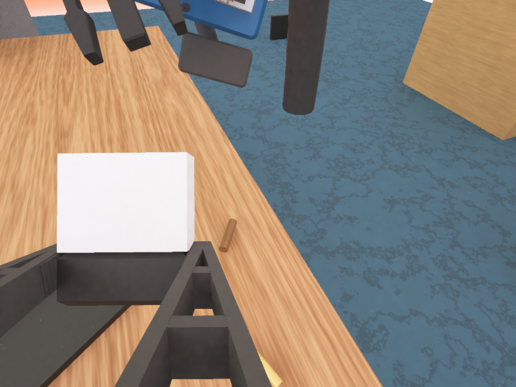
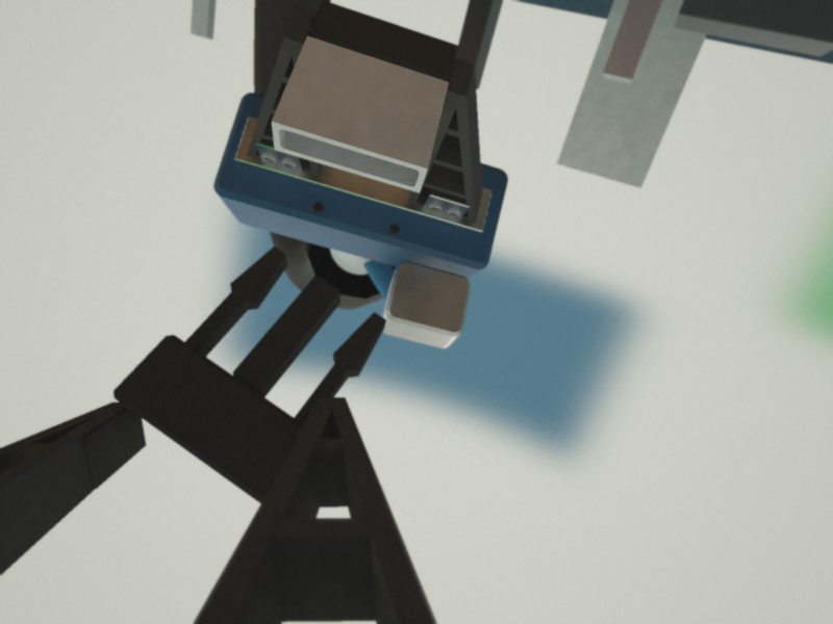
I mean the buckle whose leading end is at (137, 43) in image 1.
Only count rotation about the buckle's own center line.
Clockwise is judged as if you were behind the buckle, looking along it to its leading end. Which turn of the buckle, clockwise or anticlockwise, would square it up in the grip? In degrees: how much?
12 degrees anticlockwise
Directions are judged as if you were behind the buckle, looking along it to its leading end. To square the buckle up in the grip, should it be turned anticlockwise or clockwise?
Anticlockwise
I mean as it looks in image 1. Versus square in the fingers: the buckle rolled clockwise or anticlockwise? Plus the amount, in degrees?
12 degrees anticlockwise
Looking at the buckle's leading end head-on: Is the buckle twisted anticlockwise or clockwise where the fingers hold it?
Anticlockwise
